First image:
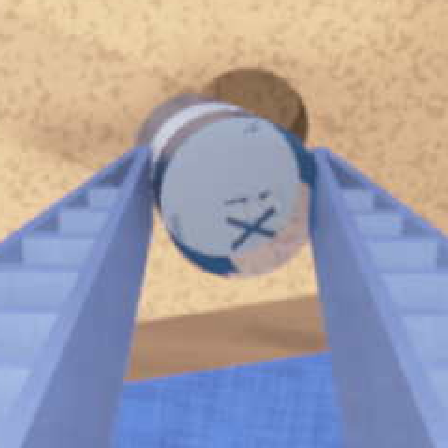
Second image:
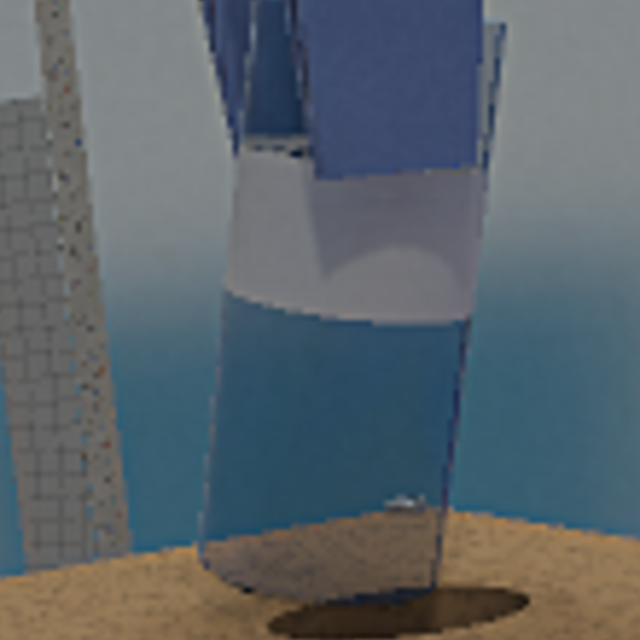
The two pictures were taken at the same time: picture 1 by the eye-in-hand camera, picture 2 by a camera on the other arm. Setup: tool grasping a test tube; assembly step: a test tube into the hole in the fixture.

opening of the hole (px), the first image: [248, 127]
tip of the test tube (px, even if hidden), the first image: [192, 151]
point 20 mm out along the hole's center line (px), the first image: [249, 154]
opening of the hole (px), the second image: [397, 612]
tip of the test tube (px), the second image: [317, 574]
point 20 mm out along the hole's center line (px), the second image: [376, 414]
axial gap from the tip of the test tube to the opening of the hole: 2.9 mm
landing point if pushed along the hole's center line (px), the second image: [320, 602]
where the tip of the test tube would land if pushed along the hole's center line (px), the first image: [193, 147]
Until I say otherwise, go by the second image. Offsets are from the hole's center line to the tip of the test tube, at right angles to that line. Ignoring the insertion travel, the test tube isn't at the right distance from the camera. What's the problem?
It's too far from the camera.
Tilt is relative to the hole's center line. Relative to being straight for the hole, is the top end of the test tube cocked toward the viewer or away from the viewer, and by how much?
Toward the viewer, 7°
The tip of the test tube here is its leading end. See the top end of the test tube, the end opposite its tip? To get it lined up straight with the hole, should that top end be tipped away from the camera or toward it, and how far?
Away from the camera, 7 degrees.
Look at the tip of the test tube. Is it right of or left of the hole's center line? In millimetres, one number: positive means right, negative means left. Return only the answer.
-7.8
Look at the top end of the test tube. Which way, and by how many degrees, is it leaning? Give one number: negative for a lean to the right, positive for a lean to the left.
-12°
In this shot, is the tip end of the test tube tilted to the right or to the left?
It's tilted to the left.
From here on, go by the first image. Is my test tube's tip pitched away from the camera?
Yes.
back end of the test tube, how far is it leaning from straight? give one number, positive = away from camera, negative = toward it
-11°
